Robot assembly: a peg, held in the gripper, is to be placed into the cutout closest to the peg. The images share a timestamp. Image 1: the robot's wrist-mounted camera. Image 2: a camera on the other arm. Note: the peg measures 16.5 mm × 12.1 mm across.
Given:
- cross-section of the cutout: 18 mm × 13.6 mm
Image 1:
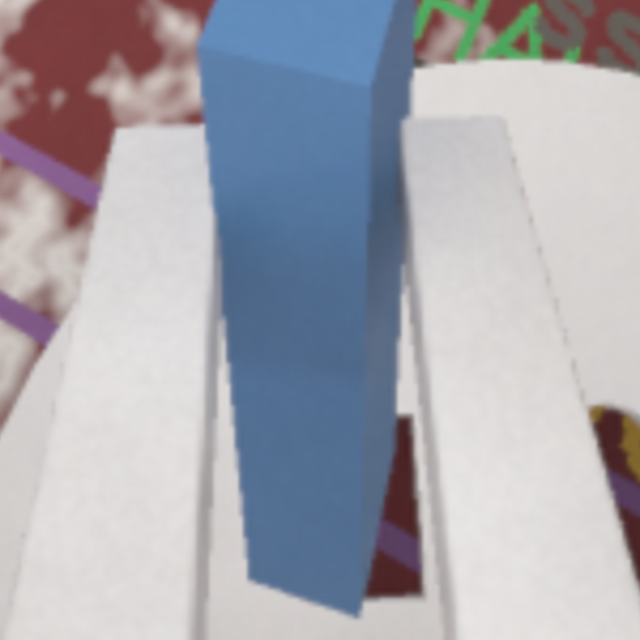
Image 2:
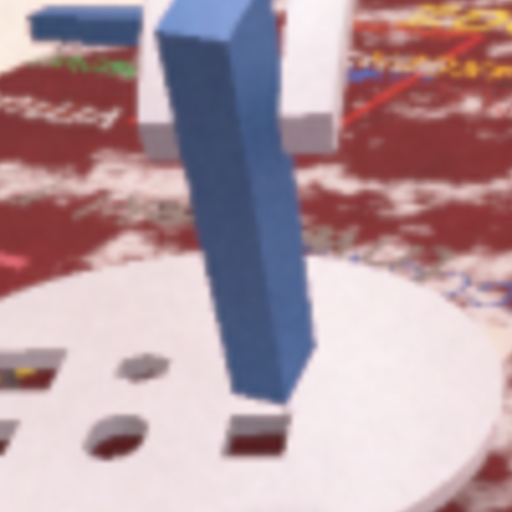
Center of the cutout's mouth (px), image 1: (363, 505)
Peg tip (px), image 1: (324, 512)
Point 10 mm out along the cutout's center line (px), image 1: (366, 506)
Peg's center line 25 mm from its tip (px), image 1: (322, 398)
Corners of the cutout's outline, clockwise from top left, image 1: (304, 417), (414, 414), (426, 598), (309, 602)
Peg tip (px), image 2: (274, 370)
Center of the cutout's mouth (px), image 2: (256, 435)
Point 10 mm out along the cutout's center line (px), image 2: (253, 393)
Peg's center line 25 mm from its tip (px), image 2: (260, 284)
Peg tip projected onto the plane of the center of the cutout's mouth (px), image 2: (279, 434)
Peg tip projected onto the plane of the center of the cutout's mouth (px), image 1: (323, 509)
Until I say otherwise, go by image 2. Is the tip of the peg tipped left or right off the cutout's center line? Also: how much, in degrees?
4° right
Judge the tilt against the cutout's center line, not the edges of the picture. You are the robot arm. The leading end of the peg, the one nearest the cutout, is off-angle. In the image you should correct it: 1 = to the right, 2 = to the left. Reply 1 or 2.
2
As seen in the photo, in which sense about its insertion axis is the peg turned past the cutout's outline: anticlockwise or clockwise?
clockwise
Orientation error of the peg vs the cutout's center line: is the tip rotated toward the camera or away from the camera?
Away
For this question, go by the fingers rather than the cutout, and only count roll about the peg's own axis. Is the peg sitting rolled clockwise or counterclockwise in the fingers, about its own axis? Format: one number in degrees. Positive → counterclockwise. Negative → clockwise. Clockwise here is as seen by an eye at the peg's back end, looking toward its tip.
-17
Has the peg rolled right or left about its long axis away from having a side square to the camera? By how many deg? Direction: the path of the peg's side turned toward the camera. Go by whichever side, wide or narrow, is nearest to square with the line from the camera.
Hard to tell from this view: somewhere between 46° left and 16° left. A closer look or another angle would help.
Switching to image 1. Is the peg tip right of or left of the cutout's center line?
Left
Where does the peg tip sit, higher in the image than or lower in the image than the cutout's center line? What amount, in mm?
0.4 mm lower
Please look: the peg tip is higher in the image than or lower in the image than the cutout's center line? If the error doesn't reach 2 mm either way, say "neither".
neither
